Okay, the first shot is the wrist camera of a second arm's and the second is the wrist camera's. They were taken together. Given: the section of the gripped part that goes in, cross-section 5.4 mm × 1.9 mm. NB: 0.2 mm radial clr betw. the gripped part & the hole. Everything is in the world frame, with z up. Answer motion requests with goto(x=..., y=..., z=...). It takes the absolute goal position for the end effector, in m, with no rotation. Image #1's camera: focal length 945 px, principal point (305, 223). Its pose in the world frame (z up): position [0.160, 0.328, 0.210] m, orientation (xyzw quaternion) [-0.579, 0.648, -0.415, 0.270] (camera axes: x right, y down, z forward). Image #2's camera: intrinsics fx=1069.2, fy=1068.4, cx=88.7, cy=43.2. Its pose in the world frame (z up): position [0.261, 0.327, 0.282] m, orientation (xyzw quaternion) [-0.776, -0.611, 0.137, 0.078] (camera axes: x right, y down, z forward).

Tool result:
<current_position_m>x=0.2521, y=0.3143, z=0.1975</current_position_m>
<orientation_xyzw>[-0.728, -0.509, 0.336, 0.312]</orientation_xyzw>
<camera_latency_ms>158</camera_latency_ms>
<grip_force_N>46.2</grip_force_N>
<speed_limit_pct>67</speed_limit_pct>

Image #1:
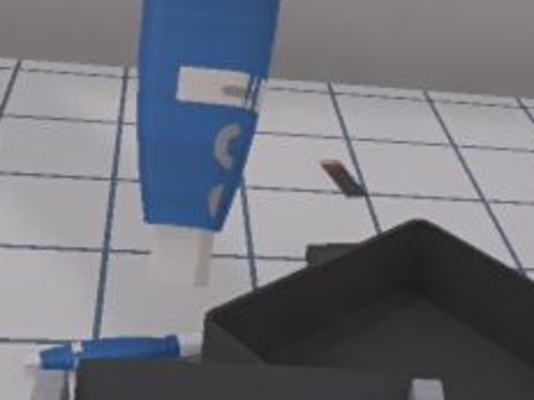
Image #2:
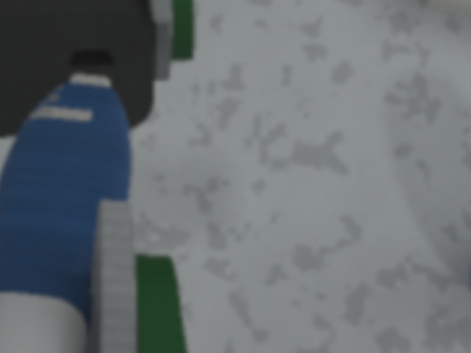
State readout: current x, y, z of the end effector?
x=0.2521, y=0.3143, z=0.1975
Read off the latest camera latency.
158 ms
